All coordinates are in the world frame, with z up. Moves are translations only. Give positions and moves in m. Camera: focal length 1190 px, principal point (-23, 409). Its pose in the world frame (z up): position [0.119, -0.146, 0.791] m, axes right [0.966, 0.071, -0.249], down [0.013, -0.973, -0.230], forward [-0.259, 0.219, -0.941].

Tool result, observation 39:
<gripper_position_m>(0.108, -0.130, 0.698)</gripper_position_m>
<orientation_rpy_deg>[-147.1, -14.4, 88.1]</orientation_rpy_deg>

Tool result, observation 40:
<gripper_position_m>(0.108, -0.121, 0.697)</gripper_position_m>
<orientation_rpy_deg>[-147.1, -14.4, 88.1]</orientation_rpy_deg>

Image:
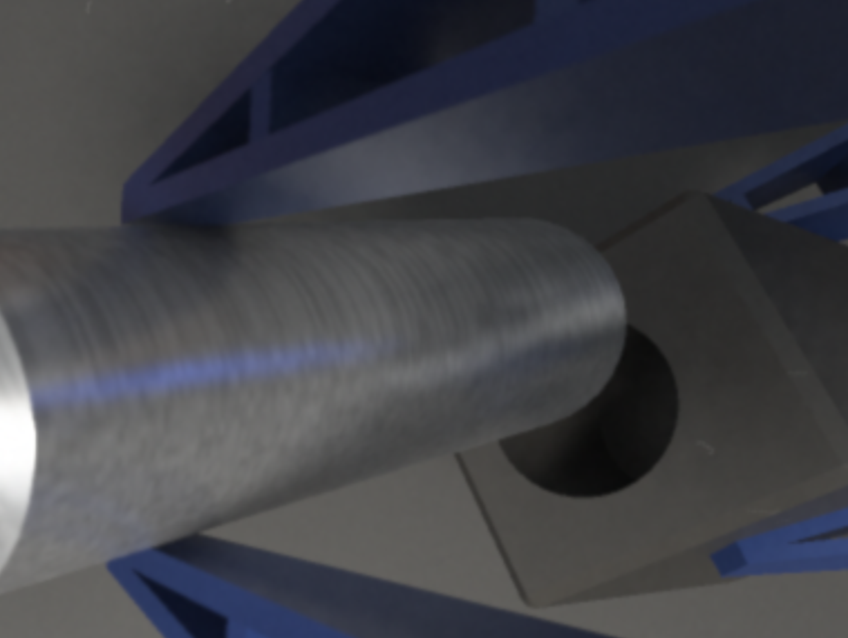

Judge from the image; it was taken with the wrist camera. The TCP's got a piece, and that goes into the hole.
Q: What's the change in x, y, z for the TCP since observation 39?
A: (0.000, 0.009, -0.001)

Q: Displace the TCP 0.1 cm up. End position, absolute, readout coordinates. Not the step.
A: (0.108, -0.121, 0.698)

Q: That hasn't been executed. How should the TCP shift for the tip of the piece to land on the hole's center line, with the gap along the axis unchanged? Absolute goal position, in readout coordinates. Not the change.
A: (0.103, -0.129, 0.692)
